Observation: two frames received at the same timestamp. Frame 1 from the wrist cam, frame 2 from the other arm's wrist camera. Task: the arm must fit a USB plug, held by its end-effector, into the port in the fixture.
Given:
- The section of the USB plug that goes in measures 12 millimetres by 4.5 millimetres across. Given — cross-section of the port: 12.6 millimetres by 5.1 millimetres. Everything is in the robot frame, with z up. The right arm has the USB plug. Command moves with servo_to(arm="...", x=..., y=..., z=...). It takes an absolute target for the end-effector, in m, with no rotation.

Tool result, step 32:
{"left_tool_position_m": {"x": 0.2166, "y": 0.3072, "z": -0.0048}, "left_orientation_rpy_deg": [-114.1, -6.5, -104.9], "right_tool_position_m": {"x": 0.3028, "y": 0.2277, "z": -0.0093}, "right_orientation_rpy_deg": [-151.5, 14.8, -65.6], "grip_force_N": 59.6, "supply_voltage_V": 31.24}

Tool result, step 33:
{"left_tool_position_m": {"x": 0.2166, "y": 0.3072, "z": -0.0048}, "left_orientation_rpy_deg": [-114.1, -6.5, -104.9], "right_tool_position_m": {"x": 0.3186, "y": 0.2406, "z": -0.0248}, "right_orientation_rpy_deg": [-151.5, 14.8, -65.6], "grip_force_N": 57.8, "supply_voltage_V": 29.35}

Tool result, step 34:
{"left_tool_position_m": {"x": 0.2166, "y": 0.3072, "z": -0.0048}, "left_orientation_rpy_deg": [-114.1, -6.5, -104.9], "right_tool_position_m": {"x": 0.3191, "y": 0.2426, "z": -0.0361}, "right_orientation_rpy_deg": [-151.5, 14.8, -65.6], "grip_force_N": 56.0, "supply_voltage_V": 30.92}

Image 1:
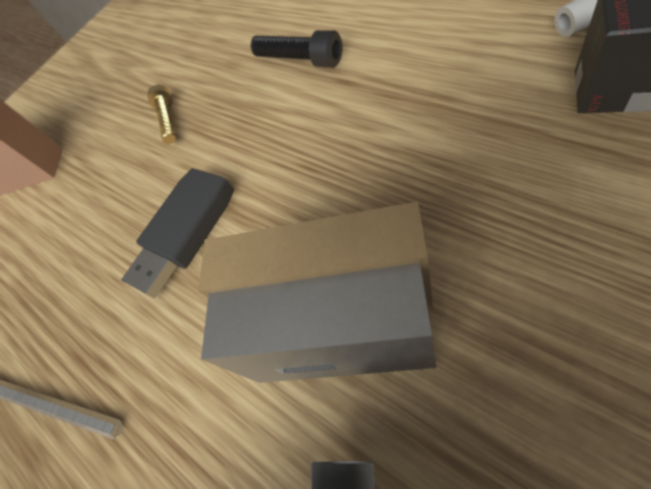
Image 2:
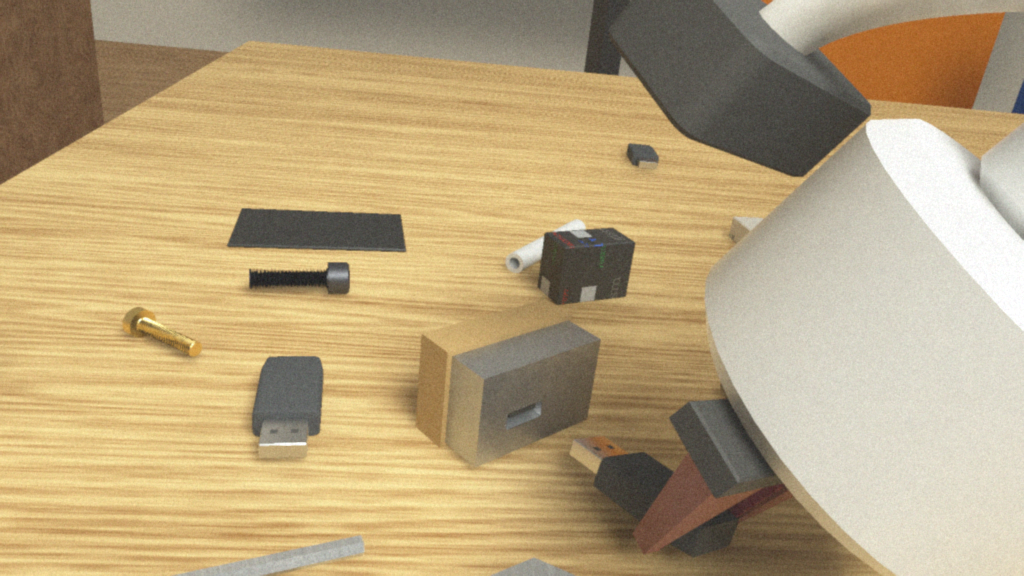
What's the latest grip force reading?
56.0 N
